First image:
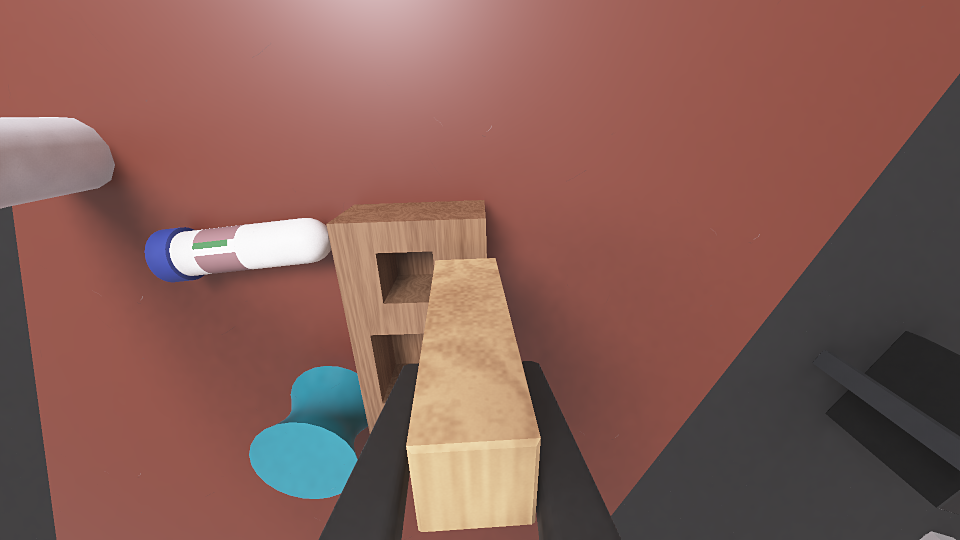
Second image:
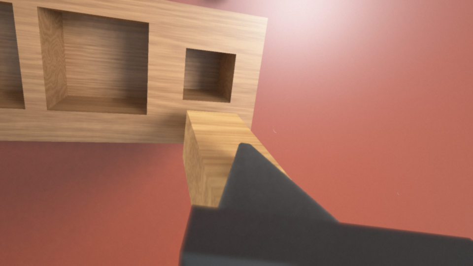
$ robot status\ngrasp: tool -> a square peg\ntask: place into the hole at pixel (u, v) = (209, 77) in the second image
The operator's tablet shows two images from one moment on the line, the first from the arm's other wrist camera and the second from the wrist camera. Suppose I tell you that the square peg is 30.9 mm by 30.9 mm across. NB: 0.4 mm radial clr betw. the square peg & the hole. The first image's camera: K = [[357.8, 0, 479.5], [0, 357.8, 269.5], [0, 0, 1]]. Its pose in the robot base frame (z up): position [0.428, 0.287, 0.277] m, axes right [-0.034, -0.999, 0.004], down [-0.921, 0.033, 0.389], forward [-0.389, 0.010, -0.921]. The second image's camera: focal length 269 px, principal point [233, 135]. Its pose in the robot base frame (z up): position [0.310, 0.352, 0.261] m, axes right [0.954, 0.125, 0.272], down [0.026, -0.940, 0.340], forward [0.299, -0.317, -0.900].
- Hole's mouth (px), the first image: [407, 278]
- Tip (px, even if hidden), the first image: [466, 285]
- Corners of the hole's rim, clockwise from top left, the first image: [375, 253], [432, 251], [437, 302], [383, 303]
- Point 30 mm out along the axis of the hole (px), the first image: [396, 303]
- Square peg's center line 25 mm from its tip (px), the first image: [467, 308]
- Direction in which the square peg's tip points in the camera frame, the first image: [-0.05, -0.40, 0.91]
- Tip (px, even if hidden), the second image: [209, 134]
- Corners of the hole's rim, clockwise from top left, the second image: [186, 47], [236, 54], [230, 102], [182, 99]
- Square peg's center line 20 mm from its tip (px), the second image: [215, 148]
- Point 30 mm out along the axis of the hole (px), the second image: [220, 85]
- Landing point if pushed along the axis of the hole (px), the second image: [205, 128]
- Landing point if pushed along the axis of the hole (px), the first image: [467, 275]
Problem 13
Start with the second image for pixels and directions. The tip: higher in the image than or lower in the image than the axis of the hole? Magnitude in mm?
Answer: 34 mm lower
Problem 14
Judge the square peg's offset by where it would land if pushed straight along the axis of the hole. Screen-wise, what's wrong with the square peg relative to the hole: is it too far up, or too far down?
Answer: It's too far down on the screen.
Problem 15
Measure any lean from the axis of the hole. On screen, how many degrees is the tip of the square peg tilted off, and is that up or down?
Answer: 3°, up
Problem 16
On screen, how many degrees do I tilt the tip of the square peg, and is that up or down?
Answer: 3°, down
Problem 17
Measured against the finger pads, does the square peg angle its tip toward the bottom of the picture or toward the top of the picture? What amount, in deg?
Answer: 3 degrees up
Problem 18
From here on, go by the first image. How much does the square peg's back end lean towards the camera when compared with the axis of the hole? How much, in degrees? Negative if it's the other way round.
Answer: 0
